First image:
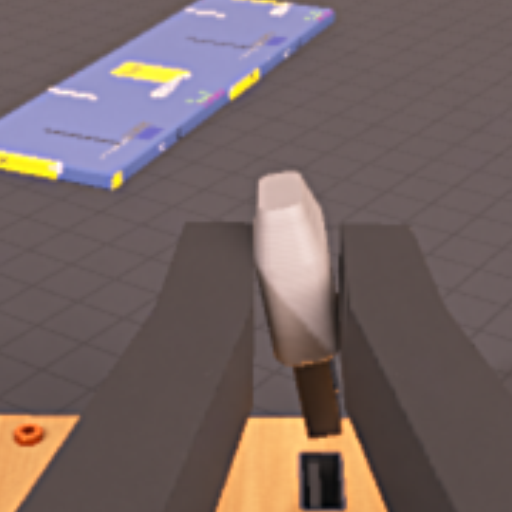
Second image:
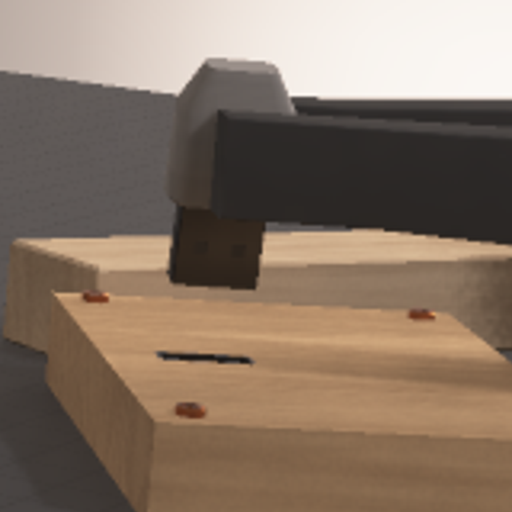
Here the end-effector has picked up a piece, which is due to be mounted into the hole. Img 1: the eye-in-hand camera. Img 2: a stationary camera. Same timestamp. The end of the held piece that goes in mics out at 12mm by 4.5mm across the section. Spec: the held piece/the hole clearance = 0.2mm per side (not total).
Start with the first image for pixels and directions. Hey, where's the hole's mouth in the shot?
(321,480)

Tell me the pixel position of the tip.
(323,411)

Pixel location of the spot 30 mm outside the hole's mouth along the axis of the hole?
(328,275)

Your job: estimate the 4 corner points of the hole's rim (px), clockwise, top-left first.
(301,453), (338,453), (342,509), (303,509)

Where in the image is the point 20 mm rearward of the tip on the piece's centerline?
(296,275)

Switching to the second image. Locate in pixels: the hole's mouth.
(205,358)

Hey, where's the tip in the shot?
(211,282)

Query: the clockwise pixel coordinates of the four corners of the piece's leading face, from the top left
(166,273), (251,279), (256,291), (171,285)

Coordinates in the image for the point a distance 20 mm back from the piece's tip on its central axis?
(231,145)

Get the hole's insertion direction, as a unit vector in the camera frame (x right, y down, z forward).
[-0.08, 0.99, 0.15]

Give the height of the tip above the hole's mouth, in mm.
10.6

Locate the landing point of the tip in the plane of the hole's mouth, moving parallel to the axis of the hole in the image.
(204,358)

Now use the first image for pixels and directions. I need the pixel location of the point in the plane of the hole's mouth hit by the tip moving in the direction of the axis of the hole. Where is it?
(321,480)

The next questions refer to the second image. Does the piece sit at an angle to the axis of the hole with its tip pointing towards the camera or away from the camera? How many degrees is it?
11° away

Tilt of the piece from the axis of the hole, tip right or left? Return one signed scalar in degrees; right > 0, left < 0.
-3

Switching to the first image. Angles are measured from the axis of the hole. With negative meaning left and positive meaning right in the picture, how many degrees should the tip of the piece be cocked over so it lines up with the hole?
-11°

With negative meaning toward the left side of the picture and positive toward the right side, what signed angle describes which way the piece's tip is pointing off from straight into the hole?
+11°
